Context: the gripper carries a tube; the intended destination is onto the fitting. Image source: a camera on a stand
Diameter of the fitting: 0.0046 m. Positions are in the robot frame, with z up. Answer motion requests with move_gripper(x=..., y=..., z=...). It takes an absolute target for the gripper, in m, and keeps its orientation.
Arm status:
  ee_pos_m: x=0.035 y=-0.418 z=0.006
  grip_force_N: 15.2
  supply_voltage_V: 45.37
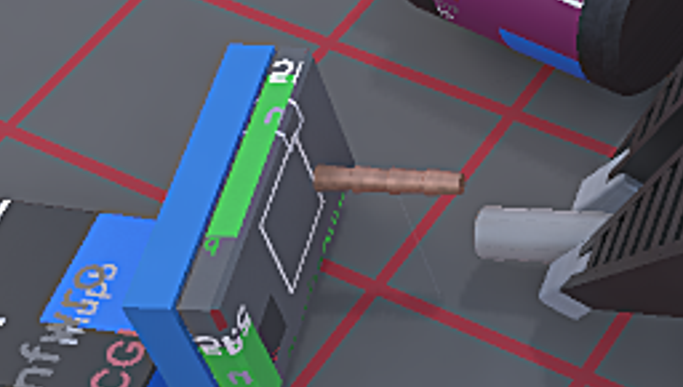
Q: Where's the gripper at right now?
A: x=0.035 y=-0.418 z=0.006
